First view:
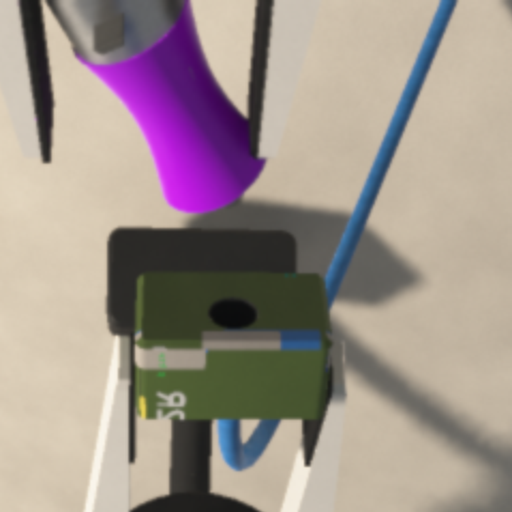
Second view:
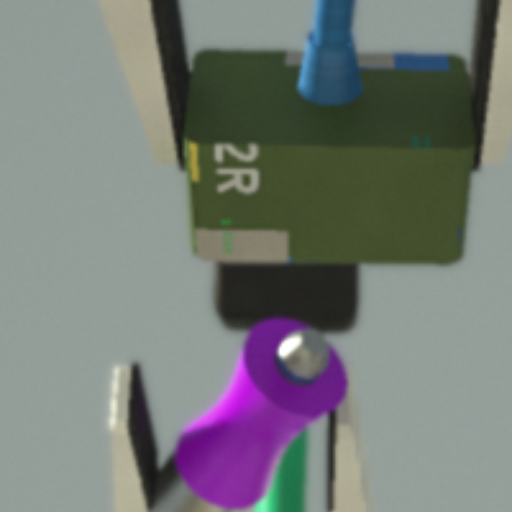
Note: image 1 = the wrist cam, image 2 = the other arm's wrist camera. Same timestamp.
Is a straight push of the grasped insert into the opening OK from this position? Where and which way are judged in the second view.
No. Swing the grasped insert's tail end 25 degrees to the right and 11 degrees nearer to the camera, pivoting on its leading end. Shift the grasped insert 1.6 mm to the right and 5.6 mm nearer to the camera. Then slide it straight in.
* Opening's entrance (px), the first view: [233, 313]
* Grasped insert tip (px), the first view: [230, 197]
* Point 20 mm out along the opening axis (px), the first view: [238, 206]
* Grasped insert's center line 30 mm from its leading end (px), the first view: [138, 34]
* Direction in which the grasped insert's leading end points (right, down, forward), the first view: [0.43, 0.47, 0.77]
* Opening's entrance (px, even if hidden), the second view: [328, 208]
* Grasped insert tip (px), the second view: [314, 341]
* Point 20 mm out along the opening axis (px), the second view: [326, 338]
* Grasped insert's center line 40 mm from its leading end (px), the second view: [206, 487]
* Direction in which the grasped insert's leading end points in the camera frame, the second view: [0.45, -0.44, -0.78]
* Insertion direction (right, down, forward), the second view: [0.03, -0.65, -0.76]
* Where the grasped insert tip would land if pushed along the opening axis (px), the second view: [315, 181]
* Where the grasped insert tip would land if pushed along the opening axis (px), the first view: [224, 335]
